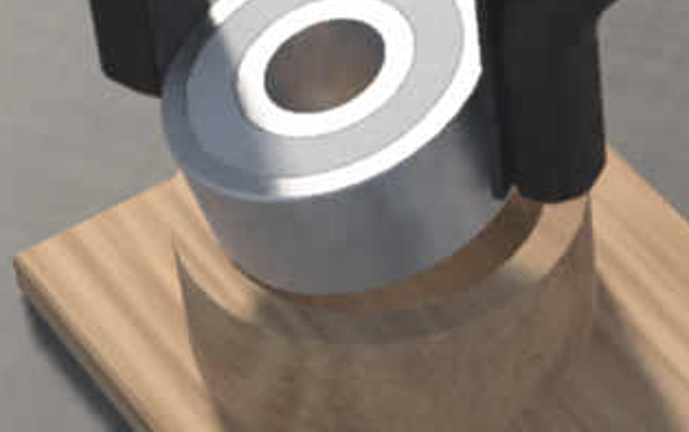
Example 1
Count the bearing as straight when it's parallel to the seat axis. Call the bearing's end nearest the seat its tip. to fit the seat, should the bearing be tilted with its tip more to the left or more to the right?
left

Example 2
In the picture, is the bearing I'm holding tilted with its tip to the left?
No

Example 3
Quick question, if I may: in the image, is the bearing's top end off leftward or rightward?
It is off 13° leftward.

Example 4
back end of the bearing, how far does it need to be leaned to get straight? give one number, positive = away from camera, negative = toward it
+2°

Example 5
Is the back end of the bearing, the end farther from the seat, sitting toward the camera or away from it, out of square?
Toward the camera

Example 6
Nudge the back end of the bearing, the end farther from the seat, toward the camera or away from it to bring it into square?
Away from it

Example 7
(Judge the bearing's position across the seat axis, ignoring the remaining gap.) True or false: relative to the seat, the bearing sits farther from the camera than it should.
False
